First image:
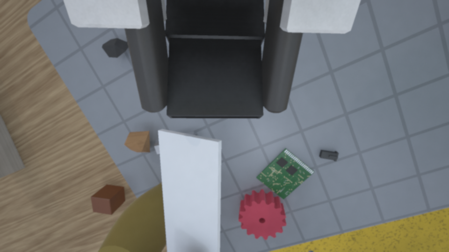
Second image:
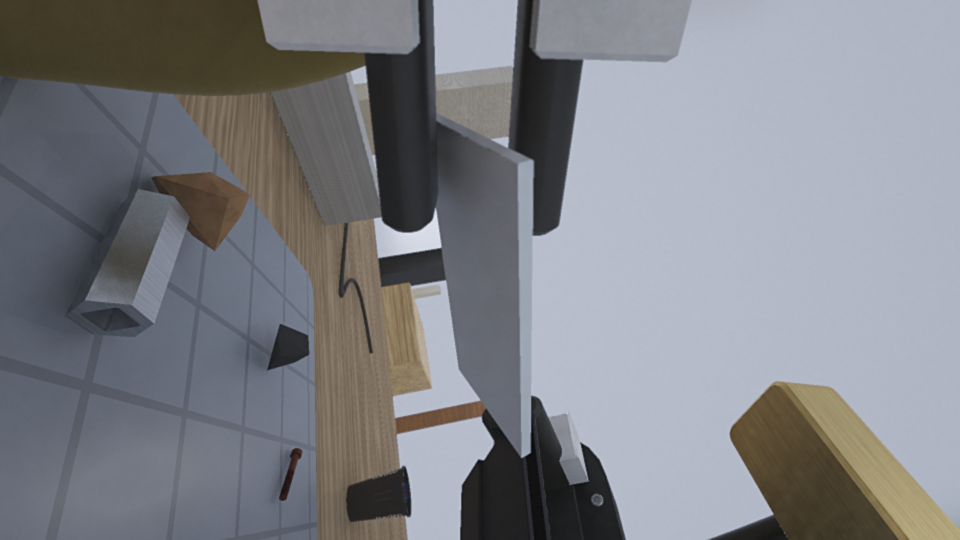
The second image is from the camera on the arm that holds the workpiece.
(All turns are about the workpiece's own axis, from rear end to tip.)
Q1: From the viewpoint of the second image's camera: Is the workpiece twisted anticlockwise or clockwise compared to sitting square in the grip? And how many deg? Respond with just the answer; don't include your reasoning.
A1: Anticlockwise, 29.6 degrees
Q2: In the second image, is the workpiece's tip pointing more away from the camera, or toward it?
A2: Away
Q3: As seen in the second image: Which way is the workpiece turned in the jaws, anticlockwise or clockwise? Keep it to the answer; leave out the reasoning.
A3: Anticlockwise
